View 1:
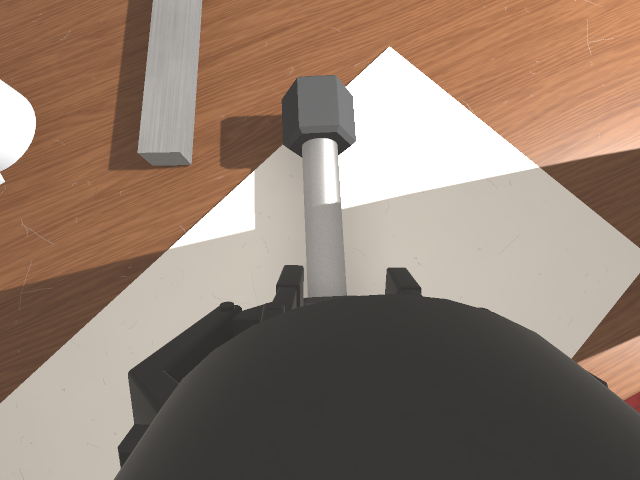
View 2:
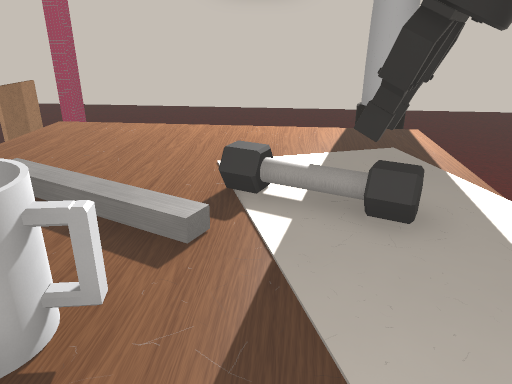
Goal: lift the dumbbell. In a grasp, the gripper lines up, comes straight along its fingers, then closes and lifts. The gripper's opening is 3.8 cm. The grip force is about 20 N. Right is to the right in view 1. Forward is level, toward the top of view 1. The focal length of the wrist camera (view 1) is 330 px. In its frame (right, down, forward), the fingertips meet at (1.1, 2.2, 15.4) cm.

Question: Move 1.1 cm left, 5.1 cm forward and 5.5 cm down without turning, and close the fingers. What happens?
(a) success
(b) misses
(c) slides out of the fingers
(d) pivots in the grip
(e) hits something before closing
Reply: a

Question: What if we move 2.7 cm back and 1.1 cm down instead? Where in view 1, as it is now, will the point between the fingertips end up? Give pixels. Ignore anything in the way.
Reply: (343, 345)

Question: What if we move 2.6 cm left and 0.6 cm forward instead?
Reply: (288, 275)

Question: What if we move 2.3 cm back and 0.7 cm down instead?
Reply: (344, 337)

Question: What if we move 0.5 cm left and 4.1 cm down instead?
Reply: (331, 291)

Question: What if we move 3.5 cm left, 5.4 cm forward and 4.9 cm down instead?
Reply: (284, 207)

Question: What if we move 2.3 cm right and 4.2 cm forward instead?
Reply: (390, 201)

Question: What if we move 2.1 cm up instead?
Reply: (347, 284)

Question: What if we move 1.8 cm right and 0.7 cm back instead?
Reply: (383, 302)
